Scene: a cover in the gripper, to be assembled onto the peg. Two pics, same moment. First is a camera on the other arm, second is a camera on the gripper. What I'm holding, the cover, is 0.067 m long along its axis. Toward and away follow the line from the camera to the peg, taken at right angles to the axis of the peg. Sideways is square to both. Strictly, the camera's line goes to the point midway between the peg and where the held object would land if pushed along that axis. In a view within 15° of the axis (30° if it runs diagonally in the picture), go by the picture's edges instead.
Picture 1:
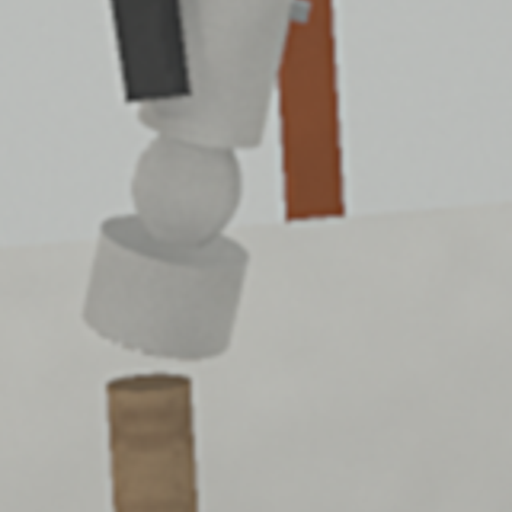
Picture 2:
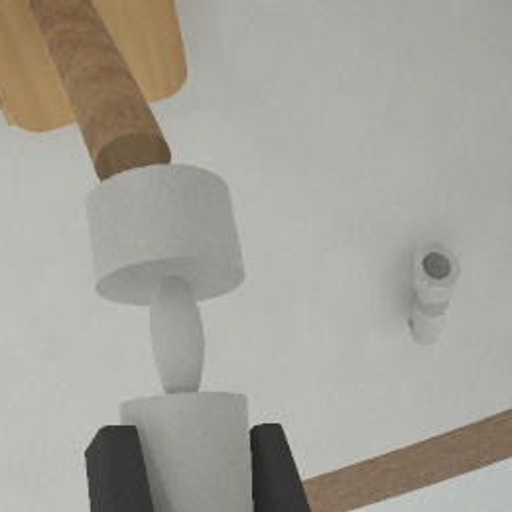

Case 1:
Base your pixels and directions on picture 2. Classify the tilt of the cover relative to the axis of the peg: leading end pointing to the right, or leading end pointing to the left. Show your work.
Leading end at [157, 198]
30 mm back along its center line: [181, 383]
If it were straight, that would be at [212, 361]
The difference has a component of 37.2 px to the left
At about 6.83 px/mm, that's 37.2 / 6.83 = 5.4 mm
Its tail end leans asin(5.4 / 30) = 10° that way, so its leading end points to the right
So: Right
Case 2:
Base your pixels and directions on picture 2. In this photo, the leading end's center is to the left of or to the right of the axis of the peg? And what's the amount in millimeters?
Right, 1.5 mm
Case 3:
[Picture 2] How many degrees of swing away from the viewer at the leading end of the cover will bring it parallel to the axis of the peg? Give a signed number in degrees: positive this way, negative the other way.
15
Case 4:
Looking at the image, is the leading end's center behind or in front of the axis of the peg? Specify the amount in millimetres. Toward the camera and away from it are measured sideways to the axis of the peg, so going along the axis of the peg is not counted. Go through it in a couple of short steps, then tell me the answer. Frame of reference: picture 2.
Picture 2: leading end at [157, 198], peg at [133, 162]
Picture 1: leading end at [155, 329], peg at [148, 382]
Let g be the gap along the axis, d the offset away from picture 2's camera, and s the offset to the right in picture 2
s ≈ 1.5 mm
In picture 2 it looks 6.7 mm out along the axis: 0.71 g + 0.7 d - 0.01 s = 6.7
In picture 1 it looks 1.6 mm across the axis (right is positive): 1.0 d - 0.02 s = 1.6
Solving: g = 7.9 mm, d = 1.6 mm
So: Behind, 1.6 mm
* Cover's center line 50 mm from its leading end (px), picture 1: [222, 20]
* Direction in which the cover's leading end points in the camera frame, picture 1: [-0.20, 0.97, 0.16]
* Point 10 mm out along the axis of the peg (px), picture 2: [150, 205]
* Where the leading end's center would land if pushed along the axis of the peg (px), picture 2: [144, 165]
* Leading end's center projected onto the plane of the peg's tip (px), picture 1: [158, 379]
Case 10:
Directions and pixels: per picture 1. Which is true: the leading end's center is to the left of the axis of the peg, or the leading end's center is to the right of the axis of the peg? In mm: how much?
Right, 1.6 mm
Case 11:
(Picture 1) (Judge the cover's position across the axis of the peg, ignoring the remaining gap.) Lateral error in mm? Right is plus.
1.6 mm
